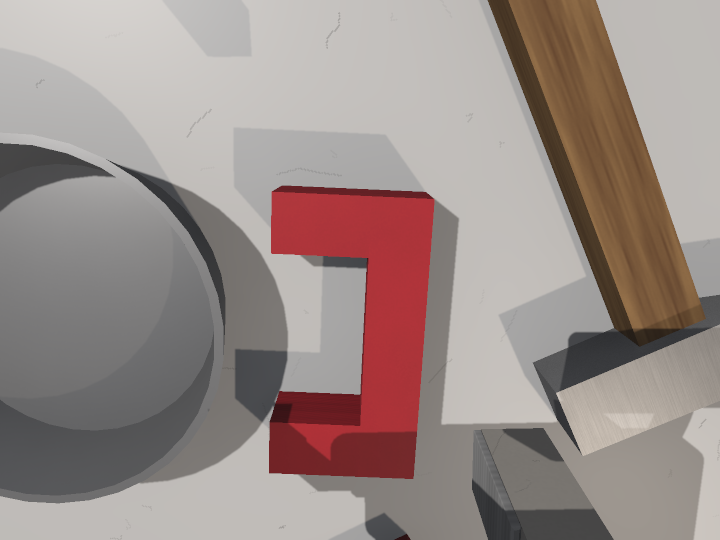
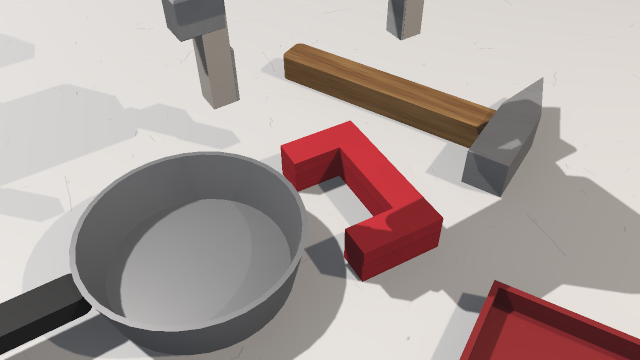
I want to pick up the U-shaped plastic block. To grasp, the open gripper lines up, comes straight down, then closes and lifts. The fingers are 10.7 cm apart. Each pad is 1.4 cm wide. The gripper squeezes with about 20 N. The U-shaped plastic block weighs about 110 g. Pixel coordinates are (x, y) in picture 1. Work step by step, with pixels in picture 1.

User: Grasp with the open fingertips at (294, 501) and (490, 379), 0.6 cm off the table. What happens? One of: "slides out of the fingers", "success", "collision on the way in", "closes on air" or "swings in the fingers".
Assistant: Way in: clear.
The fingers overlap it by 2.2 cm from their tips.
They meet a corner or a slope.
That's too steep for friction to hold.
Answer: slides out of the fingers
